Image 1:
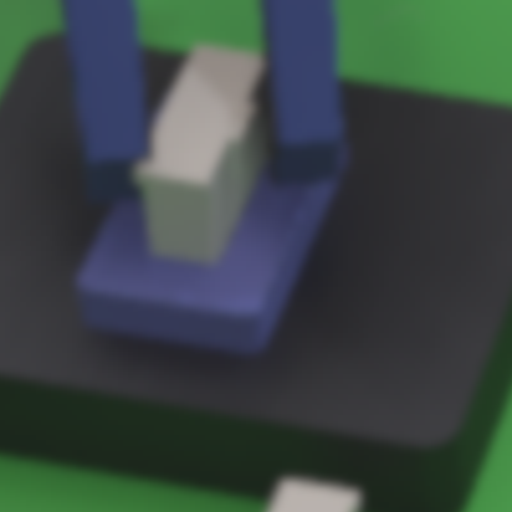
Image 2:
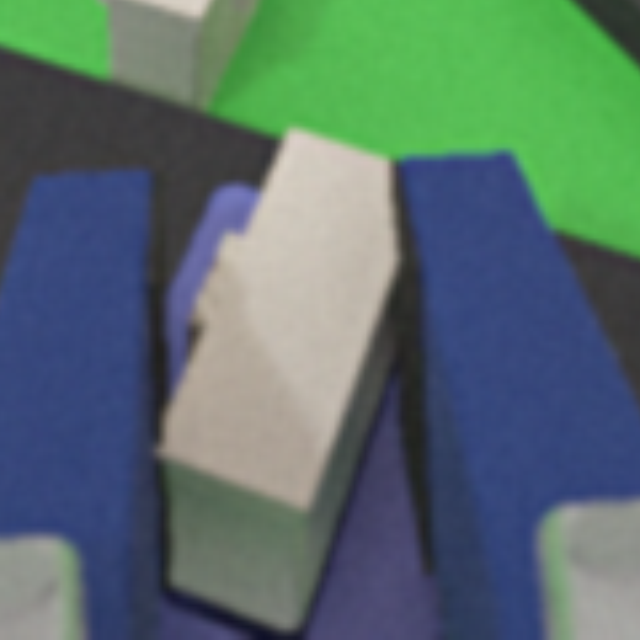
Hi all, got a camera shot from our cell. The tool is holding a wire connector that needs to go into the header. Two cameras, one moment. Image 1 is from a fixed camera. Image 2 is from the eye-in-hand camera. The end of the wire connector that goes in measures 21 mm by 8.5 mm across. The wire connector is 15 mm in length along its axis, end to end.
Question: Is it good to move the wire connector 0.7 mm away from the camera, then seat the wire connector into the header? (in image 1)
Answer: Yes. It's already straight, so go ahead.
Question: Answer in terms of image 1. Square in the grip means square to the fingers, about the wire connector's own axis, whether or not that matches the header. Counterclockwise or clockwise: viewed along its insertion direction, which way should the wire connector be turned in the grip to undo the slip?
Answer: It should be turned counterclockwise in the grip.
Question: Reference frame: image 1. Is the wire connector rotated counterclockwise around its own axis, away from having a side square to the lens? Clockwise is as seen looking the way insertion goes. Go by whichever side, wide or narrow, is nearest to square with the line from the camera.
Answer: No
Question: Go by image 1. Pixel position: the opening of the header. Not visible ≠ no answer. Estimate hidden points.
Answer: (212, 197)
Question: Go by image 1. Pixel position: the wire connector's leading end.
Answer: (211, 200)
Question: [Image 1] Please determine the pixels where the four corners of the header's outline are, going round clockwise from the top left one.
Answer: (205, 132), (275, 143), (218, 265), (147, 253)
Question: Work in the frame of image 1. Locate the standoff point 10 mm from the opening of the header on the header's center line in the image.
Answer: (205, 138)
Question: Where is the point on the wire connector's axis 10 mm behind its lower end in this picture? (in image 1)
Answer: (204, 141)
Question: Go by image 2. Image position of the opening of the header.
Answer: (289, 460)
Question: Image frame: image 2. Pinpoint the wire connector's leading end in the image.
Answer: (289, 446)
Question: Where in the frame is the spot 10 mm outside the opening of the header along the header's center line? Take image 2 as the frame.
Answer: (295, 365)
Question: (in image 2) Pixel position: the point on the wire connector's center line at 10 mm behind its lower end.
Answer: (295, 351)
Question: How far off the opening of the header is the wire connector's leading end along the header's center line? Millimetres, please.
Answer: 0.3 mm
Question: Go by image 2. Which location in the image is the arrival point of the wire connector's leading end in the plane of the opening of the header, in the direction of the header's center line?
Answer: (289, 449)
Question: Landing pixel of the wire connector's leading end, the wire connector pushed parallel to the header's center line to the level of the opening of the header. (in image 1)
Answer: (212, 202)
